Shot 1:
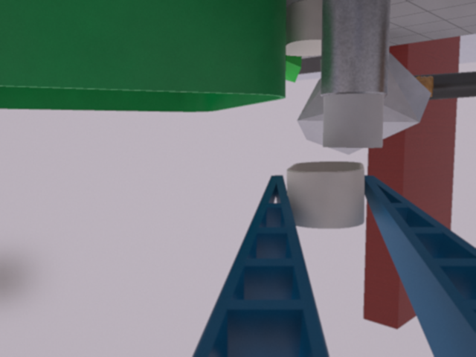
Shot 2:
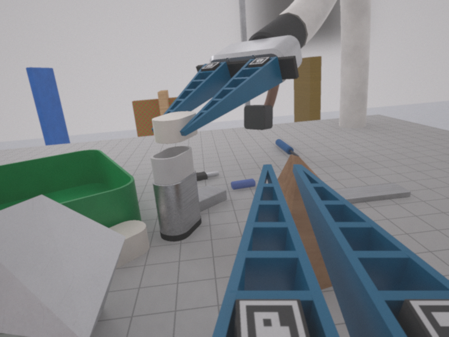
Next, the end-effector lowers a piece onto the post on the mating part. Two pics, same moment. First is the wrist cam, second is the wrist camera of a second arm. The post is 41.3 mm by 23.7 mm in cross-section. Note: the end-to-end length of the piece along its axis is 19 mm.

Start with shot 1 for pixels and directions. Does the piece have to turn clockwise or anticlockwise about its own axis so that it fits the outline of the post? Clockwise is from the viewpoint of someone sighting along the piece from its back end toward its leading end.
Anticlockwise
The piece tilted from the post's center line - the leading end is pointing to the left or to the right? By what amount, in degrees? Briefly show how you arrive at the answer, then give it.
Leading end at (326, 166)
10 mm back along its center line: (326, 191)
If it were straight, that would be at (325, 191)
The difference has a component of 0.7 px to the right
At about 2.64 px/mm, that's 0.7 / 2.64 = 0.3 mm
Its back end leans asin(0.3 / 10) = 2° that way, so its leading end points to the left
Final answer: 2 degrees left
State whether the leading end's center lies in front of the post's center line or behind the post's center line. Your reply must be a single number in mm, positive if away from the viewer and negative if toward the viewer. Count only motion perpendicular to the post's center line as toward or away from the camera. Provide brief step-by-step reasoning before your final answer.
Shot 1: leading end at (326, 166), post at (352, 146)
Shot 2: leading end at (177, 137), post at (171, 152)
Let g be the gap along the axis, d the offset away from shot 1's camera, and s the offset to the right in shot 1
s ≈ -10.3 mm
In shot 1 it looks 7.5 mm out along the axis: 1.0 g - 0.02 d = 7.5
In shot 2 it looks 6.5 mm across the axis (right is positive): -0.6 d + 0.8 s = 6.5
Solving: g = 7.0 mm, d = -24.6 mm
Final answer: -24.6
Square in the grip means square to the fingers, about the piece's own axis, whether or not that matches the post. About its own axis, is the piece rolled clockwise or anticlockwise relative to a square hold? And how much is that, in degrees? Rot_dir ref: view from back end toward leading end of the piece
14 degrees anticlockwise
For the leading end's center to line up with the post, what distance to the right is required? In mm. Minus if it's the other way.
10.3
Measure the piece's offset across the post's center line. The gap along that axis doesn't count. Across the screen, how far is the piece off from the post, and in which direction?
10.3 mm to the left
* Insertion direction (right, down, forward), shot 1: [0.00, -0.99, -0.10]
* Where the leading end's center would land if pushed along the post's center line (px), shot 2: (178, 144)
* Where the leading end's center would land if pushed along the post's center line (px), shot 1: (326, 148)
